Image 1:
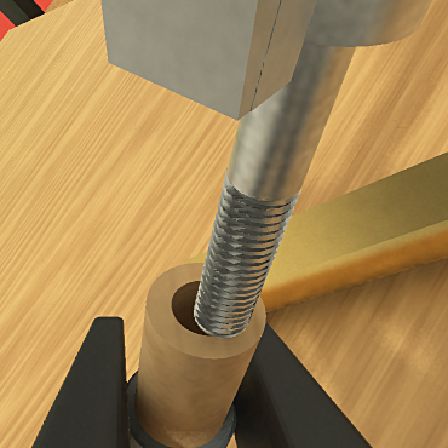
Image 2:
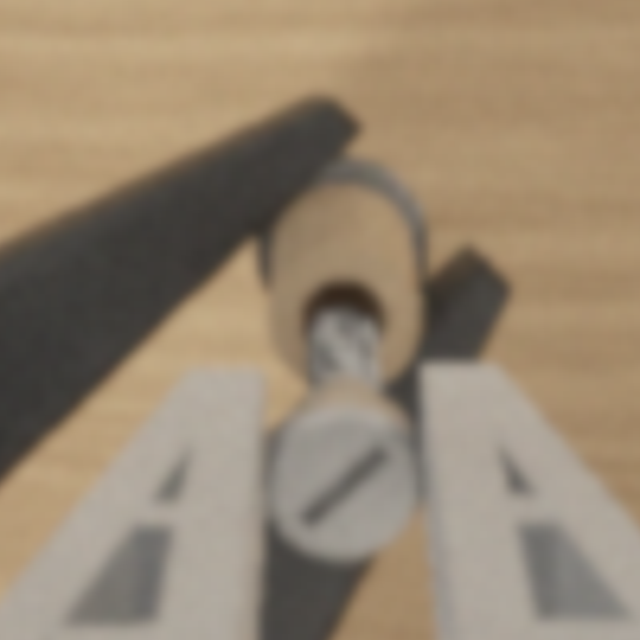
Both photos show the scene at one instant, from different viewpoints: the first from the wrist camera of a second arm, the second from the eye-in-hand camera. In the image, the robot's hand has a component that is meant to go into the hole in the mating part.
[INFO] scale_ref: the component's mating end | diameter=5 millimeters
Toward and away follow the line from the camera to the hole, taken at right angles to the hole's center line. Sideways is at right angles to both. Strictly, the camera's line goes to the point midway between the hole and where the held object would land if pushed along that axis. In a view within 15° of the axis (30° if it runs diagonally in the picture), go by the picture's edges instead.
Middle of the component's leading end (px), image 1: (220, 316)
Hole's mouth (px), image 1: (205, 307)
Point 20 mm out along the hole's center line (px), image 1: (257, 111)
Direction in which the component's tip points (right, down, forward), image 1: [0.00, 0.65, 0.76]
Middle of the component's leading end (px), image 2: (342, 343)
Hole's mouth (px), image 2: (343, 320)
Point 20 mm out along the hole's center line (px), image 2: (344, 405)
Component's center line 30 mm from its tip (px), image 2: (344, 484)
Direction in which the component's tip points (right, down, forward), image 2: [0.01, -0.32, 0.95]
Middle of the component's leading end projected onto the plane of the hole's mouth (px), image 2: (342, 342)
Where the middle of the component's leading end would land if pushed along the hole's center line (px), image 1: (220, 317)

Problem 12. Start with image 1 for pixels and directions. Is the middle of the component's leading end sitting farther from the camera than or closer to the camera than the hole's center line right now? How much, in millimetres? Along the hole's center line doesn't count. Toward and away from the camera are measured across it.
Closer, 0.7 mm

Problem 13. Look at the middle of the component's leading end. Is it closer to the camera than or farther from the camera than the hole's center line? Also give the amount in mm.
Closer, 0.7 mm

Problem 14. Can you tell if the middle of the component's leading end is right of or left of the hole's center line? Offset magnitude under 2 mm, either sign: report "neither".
neither

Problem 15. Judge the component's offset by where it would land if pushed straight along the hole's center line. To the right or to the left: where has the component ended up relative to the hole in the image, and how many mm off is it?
To the right, 1.5 mm
